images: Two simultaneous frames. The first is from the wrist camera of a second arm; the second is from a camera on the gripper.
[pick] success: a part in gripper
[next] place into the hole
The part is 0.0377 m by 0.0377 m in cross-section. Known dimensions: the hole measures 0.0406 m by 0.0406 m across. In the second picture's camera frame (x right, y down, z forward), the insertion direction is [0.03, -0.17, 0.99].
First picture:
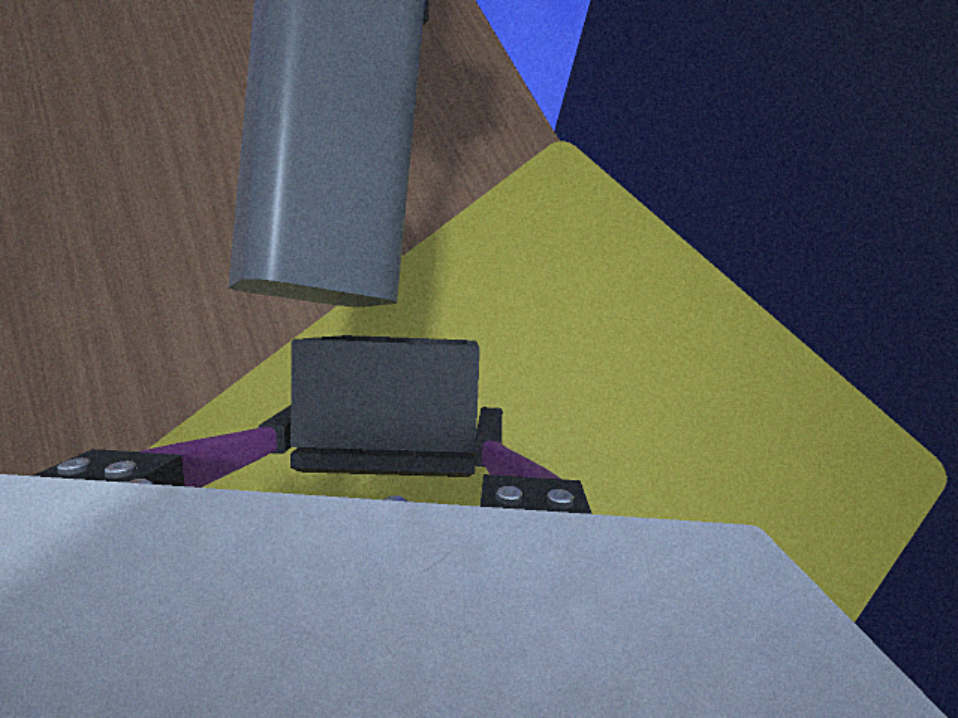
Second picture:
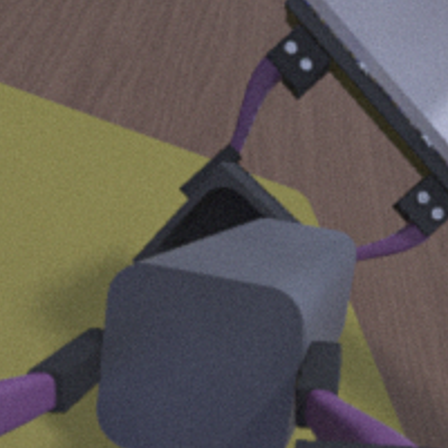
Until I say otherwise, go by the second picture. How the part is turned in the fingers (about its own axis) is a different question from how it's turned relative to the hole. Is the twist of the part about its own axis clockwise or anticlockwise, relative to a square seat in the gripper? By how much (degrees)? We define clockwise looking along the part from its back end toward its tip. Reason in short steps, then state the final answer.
Across its tip, its midline runs from [239, 270] to [350, 290]
Square in the fingers, that would run from [239, 276] to [351, 284]
So it's rolled about 7° clockwise
So: clockwise, 7 deg
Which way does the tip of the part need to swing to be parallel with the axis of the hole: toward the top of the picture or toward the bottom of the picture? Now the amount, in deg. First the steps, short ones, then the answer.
Tip at [294, 280]
50 mm back along its center line: [258, 314]
If it were straight, that would be at [275, 311]
The difference has a component of 3.1 px toward the bottom of the picture
At about 3.79 px/mm, that's 3.1 / 3.79 = 0.8 mm
Its back end leans asin(0.8 / 50) = 1° that way, so its tip points toward the top of the picture
So: down, 1 deg
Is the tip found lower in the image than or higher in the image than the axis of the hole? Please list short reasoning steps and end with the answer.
Tip at [294, 280], hole at [225, 259]
Gap along the axis ≈ 11.6 mm
Pushed straight in, it lands at [298, 275]
Its miss has a component of 15.6 px toward the bottom of the picture
Scale that way ≈ 2.84 px/mm
Offset = 15.6 / 2.84 = 5.5 mm
So: lower
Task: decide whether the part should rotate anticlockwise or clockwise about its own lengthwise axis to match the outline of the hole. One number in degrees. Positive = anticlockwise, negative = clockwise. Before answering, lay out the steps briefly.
Across its tip, its midline runs from [239, 270] to [350, 290]
Matched to the hole, that would run from [253, 240] to [335, 319]
So it's rolled about 34° anticlockwise
So: -34
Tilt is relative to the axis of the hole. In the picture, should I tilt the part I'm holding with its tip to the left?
Yes
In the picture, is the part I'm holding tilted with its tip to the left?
No
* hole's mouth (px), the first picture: [400, 339]
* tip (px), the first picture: [312, 295]
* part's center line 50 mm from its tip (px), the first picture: [329, 111]
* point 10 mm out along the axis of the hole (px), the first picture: [401, 306]
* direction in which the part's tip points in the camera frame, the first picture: [-0.09, 1.00, 0.00]
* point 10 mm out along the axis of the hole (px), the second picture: [219, 263]
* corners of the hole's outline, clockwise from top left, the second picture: [221, 175], [308, 257], [229, 339], [143, 260]
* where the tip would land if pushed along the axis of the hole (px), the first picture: [312, 338]
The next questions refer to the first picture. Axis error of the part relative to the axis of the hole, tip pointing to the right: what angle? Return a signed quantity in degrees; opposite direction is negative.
-4
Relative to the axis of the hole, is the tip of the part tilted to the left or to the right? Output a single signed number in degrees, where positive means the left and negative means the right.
4
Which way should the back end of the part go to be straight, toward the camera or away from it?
Toward the camera, by 3°.
